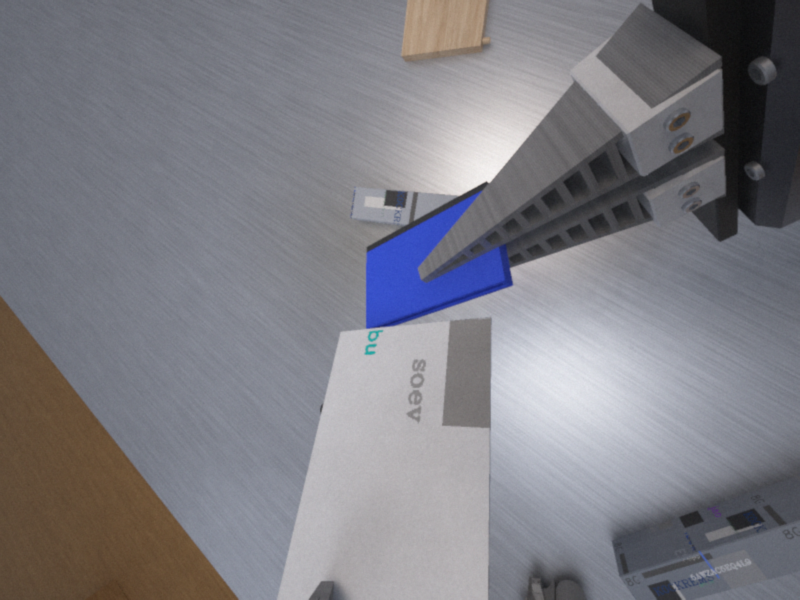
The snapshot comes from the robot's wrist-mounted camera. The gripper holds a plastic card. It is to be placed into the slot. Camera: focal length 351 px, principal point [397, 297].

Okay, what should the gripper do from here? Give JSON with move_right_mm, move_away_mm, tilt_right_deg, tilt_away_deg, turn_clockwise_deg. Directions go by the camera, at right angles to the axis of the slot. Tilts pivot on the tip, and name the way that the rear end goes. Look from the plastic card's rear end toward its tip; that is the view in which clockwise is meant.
{"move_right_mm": 7.9, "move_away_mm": 8.0, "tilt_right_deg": 9, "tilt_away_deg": 5, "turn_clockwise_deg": -13}

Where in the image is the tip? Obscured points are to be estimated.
[408, 325]

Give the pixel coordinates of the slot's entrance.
[430, 310]

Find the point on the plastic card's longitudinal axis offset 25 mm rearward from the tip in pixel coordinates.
[397, 403]

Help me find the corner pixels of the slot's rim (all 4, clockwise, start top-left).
[373, 328], [500, 284], [503, 286], [377, 330]

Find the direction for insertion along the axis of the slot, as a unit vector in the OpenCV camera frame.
[-0.03, -0.91, 0.42]

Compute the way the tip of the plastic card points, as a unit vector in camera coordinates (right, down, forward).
[0.14, -0.86, 0.48]

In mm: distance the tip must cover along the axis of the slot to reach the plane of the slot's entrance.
8.1 mm

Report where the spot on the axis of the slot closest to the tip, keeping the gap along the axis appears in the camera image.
[432, 332]

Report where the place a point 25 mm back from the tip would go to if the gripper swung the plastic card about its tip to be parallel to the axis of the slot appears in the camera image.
[411, 405]

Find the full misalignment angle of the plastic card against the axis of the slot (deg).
11
